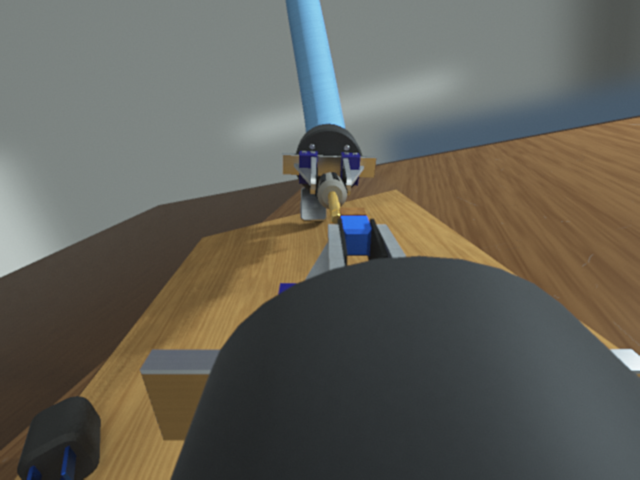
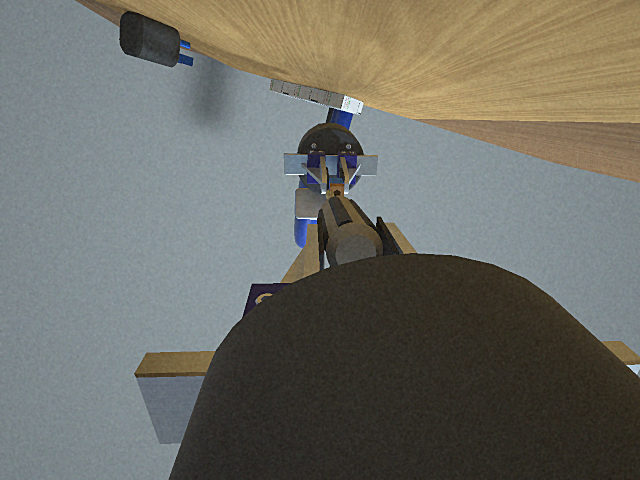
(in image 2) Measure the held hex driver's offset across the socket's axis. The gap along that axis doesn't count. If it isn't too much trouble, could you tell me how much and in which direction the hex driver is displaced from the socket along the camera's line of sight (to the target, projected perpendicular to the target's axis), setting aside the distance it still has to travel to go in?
2.0 mm toward the camera
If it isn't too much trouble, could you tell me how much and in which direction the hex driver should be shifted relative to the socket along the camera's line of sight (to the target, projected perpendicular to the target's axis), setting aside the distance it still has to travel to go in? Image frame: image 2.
2.0 mm away from the camera
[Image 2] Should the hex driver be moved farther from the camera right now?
Yes
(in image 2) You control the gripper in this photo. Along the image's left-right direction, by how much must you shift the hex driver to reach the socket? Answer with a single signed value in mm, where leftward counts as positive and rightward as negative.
-5.9 mm
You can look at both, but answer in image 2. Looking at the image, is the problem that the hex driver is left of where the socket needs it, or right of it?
It's left of it.
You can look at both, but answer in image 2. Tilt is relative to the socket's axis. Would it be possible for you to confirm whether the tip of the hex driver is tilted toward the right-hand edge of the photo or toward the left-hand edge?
It is tilted toward the left-hand edge.
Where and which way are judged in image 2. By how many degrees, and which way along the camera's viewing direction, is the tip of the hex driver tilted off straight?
10° away from the camera
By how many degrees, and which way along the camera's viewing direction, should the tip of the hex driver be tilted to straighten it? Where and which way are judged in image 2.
10° toward the camera
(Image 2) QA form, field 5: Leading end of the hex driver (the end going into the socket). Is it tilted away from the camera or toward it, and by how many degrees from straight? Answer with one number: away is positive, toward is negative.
10°
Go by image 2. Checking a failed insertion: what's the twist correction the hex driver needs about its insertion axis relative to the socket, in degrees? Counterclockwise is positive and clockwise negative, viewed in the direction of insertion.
-12°
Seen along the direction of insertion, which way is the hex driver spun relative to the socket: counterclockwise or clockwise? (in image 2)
It's spun counterclockwise.
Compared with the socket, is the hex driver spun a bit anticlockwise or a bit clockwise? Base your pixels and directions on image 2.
anticlockwise
